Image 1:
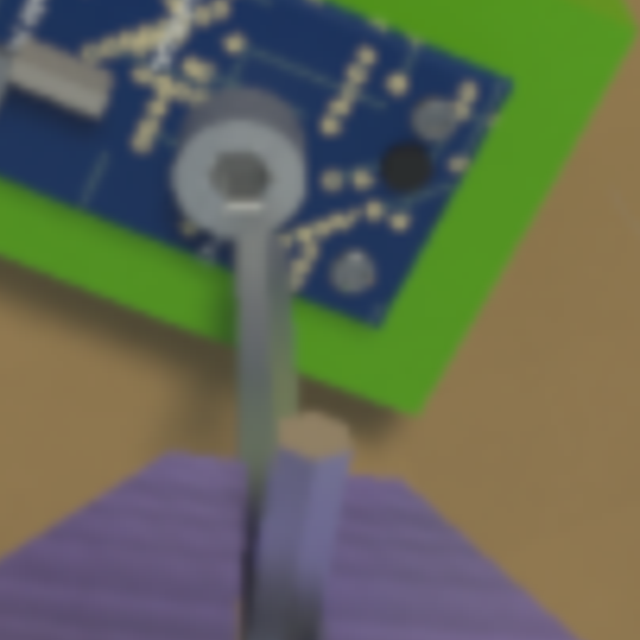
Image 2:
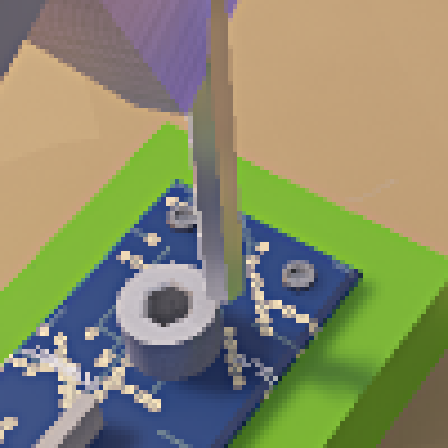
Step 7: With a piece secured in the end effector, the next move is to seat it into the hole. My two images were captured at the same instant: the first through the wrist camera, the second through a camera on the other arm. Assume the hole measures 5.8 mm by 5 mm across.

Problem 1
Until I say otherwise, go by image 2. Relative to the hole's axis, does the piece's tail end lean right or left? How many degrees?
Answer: 3 degrees right
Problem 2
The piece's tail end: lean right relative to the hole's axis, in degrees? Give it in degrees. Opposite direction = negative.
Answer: 3
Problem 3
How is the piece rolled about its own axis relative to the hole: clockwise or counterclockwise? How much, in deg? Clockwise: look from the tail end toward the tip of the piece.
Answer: 18 degrees counterclockwise
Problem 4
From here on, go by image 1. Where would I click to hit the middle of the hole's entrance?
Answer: (239, 180)
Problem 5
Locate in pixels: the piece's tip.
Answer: (261, 250)
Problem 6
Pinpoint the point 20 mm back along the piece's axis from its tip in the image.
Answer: (266, 381)
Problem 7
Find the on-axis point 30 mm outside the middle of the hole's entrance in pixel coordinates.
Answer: (233, 363)
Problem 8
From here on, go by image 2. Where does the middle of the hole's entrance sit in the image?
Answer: (167, 303)
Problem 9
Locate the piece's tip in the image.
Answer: (223, 287)
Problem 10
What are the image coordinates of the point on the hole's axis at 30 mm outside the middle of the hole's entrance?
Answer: (130, 124)
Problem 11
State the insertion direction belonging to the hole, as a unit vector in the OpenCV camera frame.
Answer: [0.01, 0.66, 0.75]
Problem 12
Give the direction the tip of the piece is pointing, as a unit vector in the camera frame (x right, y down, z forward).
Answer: [-0.03, 0.68, 0.73]
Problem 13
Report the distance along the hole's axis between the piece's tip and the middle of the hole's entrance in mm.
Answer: 1 mm
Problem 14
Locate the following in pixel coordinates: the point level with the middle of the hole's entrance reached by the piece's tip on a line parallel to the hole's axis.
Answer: (225, 295)
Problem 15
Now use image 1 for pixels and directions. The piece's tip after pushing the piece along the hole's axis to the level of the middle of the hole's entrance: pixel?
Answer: (261, 243)
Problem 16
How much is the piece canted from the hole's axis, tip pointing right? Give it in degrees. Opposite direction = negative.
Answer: -1
